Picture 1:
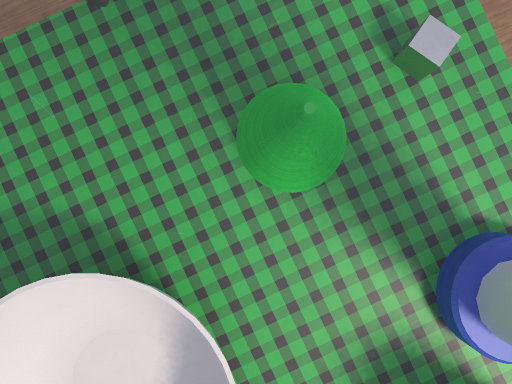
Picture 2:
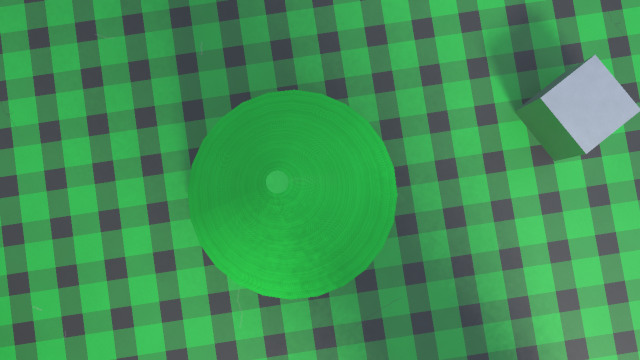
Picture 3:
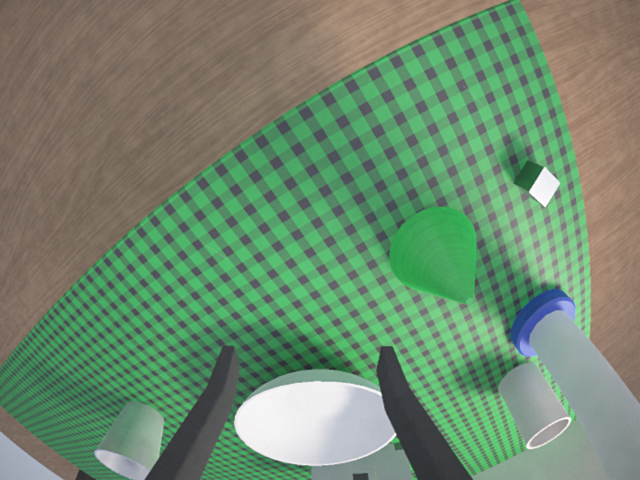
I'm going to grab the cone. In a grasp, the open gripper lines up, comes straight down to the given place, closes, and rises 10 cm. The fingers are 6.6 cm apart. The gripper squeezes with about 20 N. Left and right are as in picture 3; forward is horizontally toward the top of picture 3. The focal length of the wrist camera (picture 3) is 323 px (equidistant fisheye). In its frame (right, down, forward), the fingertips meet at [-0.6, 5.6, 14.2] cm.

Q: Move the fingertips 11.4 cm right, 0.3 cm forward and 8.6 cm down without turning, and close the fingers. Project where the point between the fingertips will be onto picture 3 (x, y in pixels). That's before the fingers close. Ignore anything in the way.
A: [463, 260]

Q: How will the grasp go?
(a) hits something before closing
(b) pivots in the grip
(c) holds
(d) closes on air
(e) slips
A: e

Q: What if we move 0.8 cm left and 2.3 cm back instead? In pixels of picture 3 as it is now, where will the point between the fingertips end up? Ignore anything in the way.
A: [293, 391]

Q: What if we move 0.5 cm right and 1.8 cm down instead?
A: [317, 335]

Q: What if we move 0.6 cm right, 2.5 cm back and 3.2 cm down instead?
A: [319, 350]
